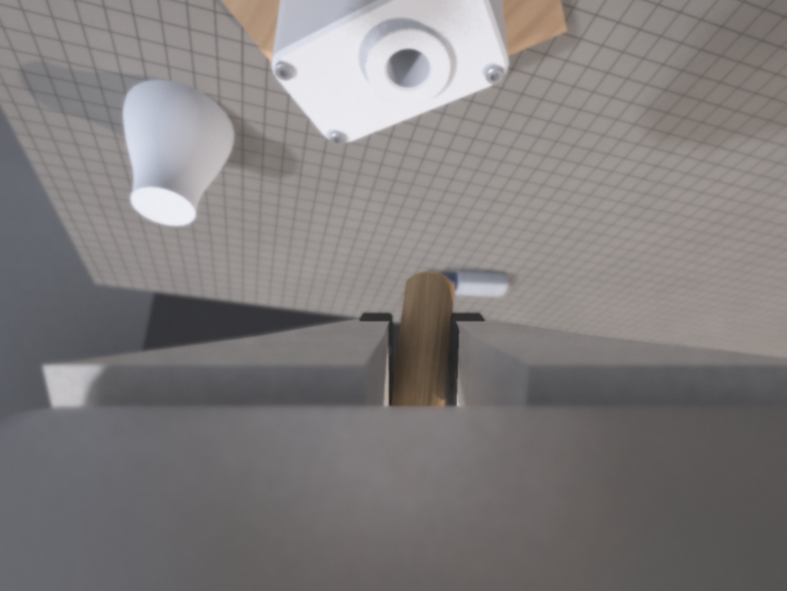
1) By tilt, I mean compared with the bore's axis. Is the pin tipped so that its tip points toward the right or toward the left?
Its tip points toward the right.
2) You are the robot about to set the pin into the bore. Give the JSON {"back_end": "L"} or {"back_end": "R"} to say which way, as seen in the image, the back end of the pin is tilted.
{"back_end": "L"}
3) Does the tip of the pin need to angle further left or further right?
Further left
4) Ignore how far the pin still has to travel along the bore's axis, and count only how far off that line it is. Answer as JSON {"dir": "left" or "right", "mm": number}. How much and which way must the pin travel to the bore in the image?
{"dir": "left", "mm": 6.0}
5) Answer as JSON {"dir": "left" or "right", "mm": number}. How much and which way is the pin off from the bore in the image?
{"dir": "right", "mm": 6.0}
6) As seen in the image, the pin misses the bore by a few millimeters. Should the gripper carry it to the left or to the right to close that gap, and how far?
To the left, 6.0 mm
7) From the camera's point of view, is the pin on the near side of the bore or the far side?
The near side.
